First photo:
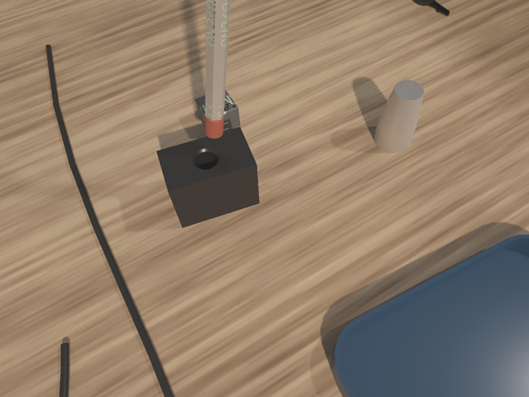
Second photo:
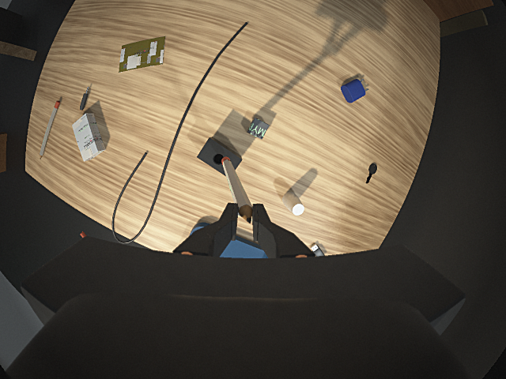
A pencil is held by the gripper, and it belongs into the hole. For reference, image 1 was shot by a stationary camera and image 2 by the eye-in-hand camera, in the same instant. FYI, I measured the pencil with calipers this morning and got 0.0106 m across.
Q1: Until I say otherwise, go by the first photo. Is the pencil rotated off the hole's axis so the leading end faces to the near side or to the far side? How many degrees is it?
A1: near side, 1°

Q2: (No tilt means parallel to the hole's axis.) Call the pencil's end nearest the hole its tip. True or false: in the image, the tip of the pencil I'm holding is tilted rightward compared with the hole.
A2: False

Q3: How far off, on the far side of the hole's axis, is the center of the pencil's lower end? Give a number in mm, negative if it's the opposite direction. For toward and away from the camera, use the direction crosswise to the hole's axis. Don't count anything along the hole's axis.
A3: 6.2

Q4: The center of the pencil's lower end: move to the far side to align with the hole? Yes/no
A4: no
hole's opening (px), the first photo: [205, 159]
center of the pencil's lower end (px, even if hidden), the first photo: [213, 132]
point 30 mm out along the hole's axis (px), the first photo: [197, 124]
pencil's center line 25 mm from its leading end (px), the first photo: [215, 99]
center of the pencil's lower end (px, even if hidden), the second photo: [225, 160]
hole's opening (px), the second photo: [218, 158]
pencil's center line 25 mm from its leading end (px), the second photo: [227, 165]
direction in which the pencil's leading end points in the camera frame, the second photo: [-0.20, -0.32, 0.93]
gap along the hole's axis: 14.1 mm
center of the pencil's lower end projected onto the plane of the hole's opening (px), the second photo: [226, 159]
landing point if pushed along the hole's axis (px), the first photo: [216, 148]
